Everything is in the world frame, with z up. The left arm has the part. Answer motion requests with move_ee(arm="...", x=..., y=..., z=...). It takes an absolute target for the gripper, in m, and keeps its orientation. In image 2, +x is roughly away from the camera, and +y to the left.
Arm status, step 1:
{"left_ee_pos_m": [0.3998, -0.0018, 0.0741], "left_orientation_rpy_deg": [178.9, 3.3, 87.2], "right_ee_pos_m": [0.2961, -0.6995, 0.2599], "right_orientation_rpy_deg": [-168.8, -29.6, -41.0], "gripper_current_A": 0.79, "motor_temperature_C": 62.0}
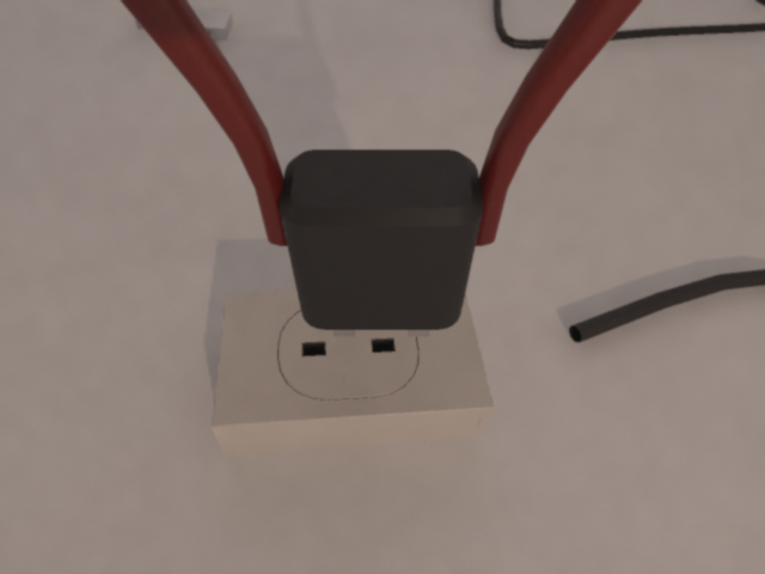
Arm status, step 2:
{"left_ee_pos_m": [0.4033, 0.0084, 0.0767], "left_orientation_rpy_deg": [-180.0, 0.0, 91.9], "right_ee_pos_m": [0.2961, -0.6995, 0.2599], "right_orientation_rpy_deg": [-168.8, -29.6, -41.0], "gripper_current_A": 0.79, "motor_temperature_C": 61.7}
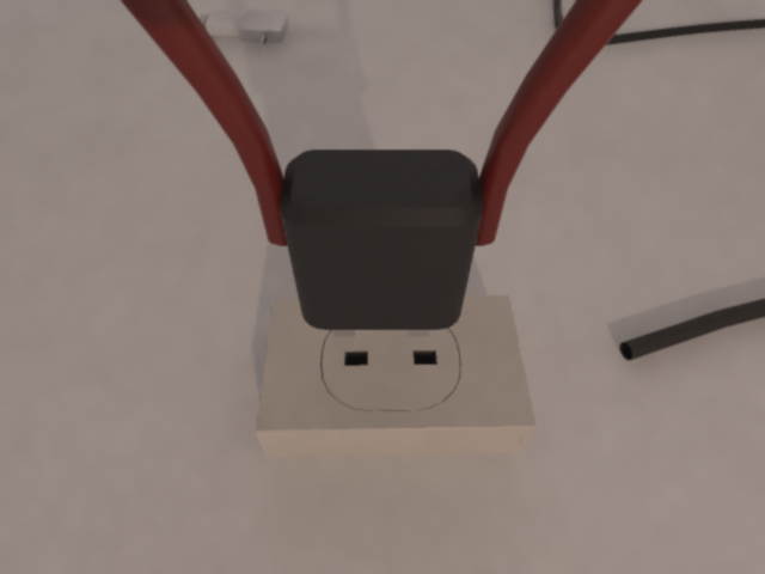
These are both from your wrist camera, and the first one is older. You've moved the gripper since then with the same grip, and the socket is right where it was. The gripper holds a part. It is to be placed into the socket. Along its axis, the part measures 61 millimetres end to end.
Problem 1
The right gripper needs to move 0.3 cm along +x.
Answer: move_ee(arm="right", x=0.2991, y=-0.6995, z=0.2599)

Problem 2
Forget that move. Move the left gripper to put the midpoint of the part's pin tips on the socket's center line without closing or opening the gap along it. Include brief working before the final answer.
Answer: Now at [0.4033, 0.0084, 0.0767]
Move by [-0.0006, -0.0030, 0.0000]
x: 0.4033 - 0.0006 = 0.4027
y: 0.0084 - 0.0030 = 0.0054
z: 0.0767 + 0.0000 = 0.0767
Answer: move_ee(arm="left", x=0.4027, y=0.0054, z=0.0767)
